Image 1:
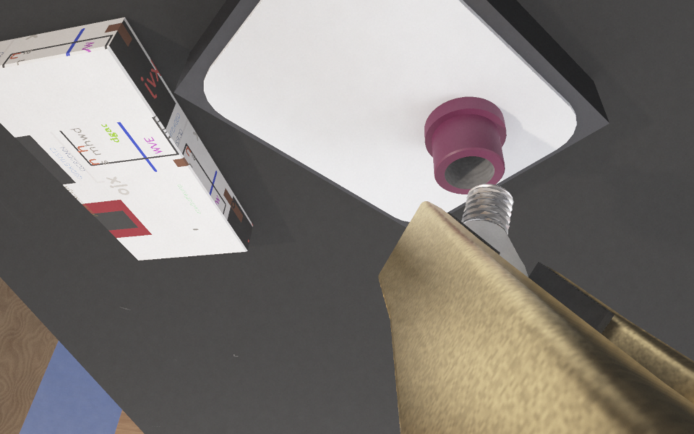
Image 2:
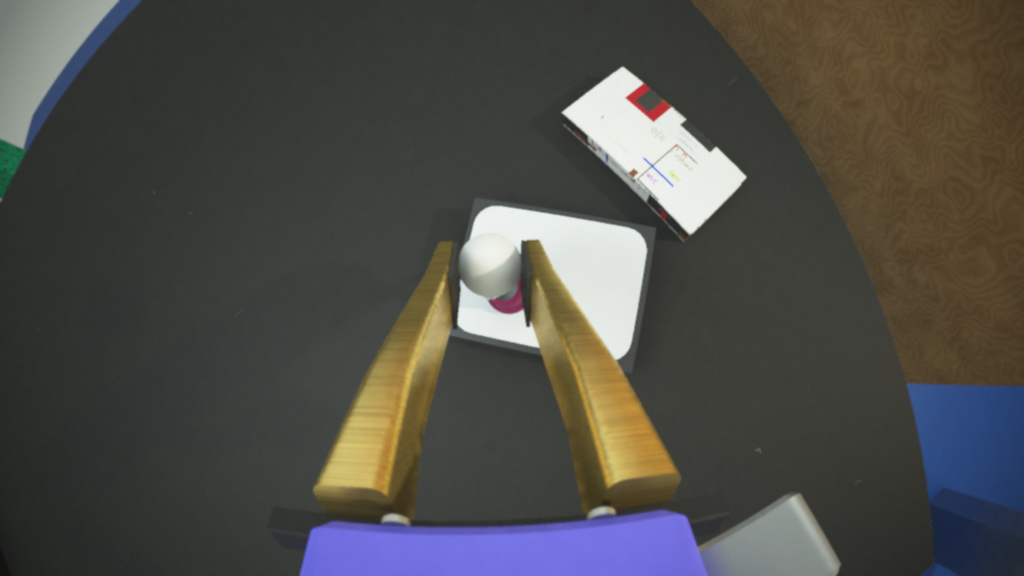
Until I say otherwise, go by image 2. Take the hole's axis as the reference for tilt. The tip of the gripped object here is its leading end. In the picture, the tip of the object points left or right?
left
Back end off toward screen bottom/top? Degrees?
Toward screen top, 10.4°
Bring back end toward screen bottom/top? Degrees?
Toward screen bottom, 10.4°
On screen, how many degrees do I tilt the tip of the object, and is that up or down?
10.4°, up
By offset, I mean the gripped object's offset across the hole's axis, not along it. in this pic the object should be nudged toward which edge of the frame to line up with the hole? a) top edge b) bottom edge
a
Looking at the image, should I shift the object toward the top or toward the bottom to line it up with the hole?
Shift it toward the top of the image.
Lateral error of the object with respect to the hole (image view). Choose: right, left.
Left
